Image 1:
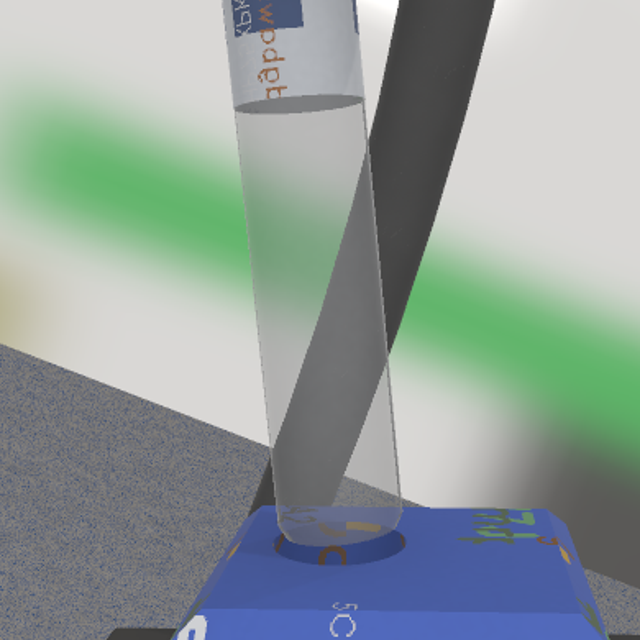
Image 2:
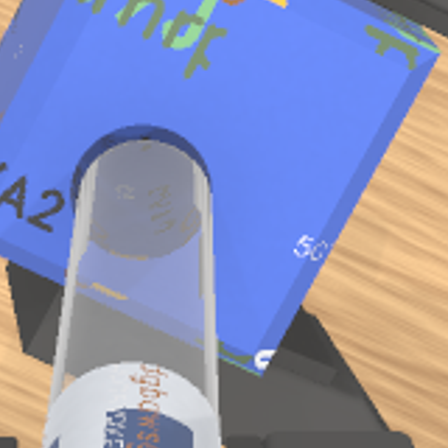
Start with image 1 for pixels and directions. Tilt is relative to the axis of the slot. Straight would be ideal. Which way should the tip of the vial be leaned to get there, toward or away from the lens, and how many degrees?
Away from the lens, 2°
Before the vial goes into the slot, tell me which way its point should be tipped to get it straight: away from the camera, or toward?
Away
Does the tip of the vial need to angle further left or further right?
Further left
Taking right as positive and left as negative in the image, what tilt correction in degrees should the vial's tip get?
-5°
